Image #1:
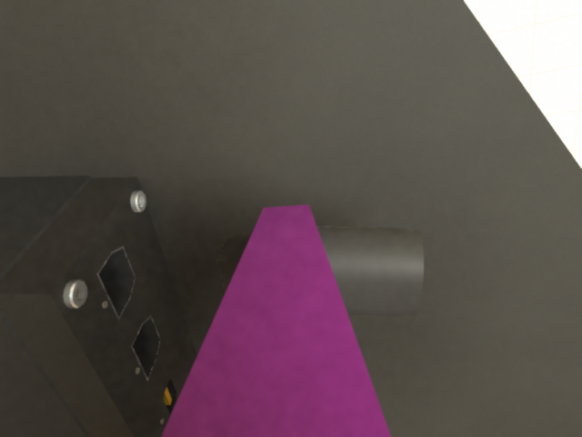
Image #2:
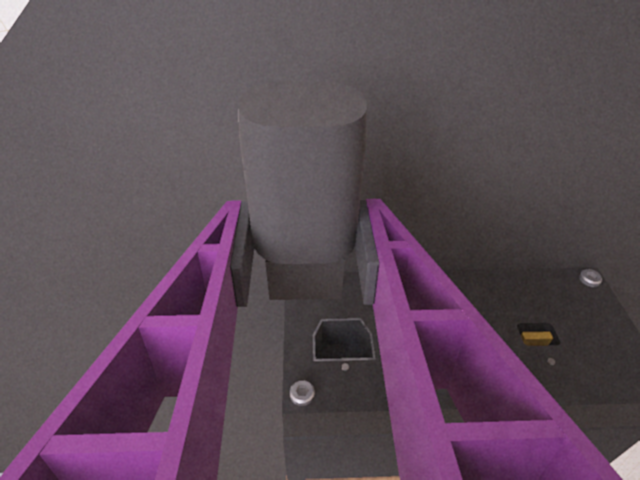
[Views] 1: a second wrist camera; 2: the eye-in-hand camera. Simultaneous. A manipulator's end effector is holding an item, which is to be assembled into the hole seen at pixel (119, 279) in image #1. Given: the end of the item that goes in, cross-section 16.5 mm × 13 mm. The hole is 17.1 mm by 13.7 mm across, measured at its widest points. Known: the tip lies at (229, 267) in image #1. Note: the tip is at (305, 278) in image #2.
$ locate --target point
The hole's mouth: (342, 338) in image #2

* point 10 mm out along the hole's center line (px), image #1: (152, 279)
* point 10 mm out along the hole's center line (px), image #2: (344, 319)
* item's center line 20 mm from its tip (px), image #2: (304, 216)
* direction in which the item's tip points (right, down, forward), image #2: [-0.02, 0.70, 0.71]
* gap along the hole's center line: 35.9 mm
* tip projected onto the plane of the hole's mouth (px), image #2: (306, 357)
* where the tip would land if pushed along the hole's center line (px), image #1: (96, 265)

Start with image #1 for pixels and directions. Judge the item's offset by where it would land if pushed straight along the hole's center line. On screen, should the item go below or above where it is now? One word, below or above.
below

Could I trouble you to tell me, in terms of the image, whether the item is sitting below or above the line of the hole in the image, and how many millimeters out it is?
Above, 3.6 mm

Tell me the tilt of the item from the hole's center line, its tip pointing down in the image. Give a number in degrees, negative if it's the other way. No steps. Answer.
-1

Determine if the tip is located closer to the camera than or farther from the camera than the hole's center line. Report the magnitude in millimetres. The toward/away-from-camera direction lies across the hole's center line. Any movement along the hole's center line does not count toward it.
12.3 mm closer

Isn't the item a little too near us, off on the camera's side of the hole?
Yes

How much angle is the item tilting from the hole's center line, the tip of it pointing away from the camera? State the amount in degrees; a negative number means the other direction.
1

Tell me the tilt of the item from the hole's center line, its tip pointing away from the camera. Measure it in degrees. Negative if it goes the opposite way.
1
